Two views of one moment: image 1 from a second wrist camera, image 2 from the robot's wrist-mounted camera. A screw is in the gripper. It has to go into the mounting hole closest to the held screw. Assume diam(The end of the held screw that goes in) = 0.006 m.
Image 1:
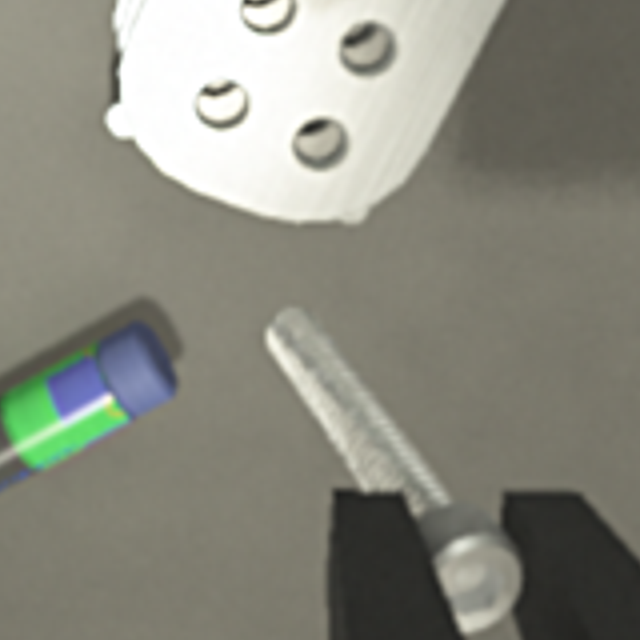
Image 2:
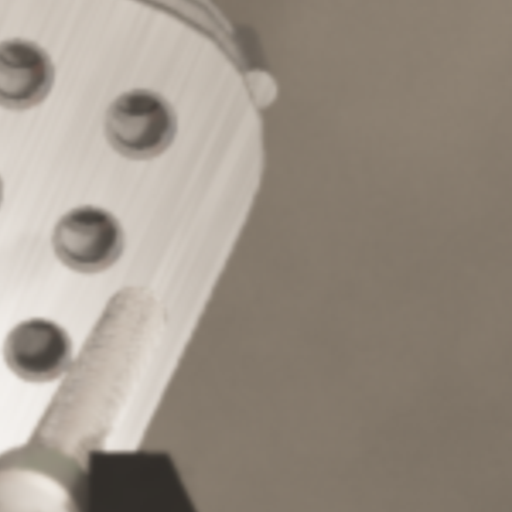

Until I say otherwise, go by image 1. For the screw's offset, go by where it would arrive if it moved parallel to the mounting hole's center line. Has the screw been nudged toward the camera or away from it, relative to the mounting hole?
Away from it
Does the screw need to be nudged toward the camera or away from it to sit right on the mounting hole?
Toward it
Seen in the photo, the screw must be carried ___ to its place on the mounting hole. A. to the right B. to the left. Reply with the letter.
B
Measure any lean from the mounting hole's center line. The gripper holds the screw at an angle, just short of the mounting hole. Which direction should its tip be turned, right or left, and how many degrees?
Right, 13 degrees
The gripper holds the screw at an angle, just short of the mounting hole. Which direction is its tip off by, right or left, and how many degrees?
Left, 13 degrees
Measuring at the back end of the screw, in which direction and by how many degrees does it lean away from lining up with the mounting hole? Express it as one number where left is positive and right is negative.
-13°
